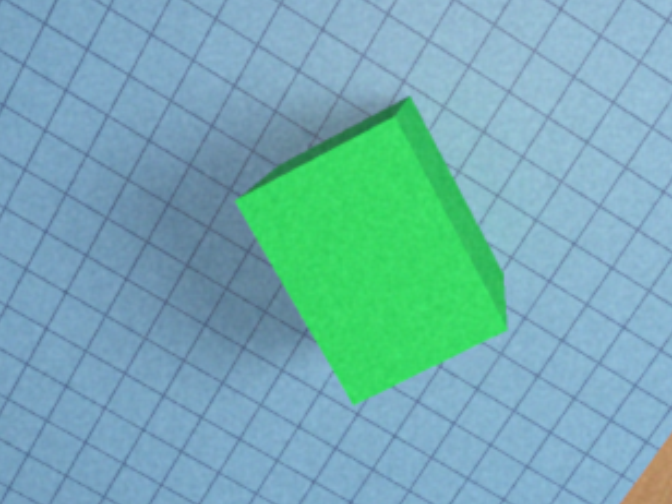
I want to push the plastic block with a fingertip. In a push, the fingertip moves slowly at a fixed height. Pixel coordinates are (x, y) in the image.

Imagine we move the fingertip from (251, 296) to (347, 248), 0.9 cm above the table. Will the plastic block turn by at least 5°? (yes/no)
no
